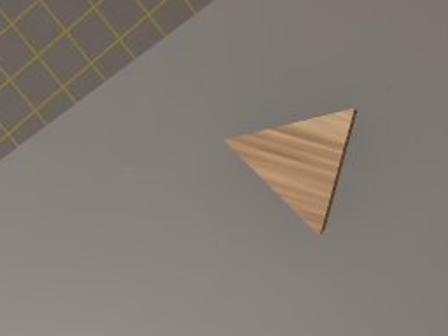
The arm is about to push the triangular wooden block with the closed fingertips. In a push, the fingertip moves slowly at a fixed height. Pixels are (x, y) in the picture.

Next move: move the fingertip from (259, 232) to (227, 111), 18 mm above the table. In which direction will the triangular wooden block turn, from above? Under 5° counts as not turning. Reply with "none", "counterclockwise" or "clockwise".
clockwise

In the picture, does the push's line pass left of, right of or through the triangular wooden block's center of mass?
Left of it
